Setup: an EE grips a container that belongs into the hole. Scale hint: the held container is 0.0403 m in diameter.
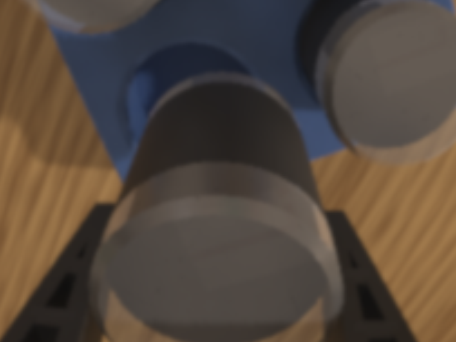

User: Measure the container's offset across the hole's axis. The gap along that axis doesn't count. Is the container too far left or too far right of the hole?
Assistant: right
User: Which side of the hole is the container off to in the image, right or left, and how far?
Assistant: Right, 9 mm
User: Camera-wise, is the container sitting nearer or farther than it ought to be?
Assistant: nearer
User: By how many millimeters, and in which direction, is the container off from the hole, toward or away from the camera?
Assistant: 1 mm toward the camera
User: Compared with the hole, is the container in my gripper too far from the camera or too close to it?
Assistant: It's too close to the camera.
